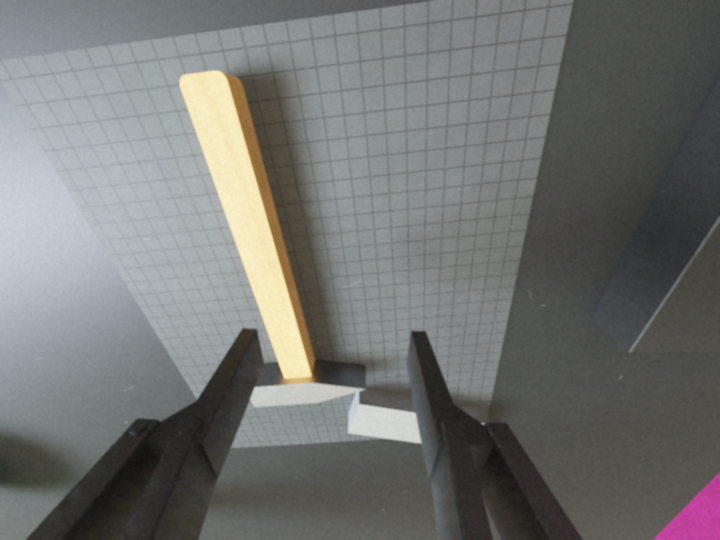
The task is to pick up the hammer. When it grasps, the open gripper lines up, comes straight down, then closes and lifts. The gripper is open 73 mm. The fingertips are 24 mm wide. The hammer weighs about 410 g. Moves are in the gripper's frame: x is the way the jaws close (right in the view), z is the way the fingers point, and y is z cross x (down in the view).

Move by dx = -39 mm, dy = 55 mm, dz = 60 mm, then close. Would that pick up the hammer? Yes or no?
Yes
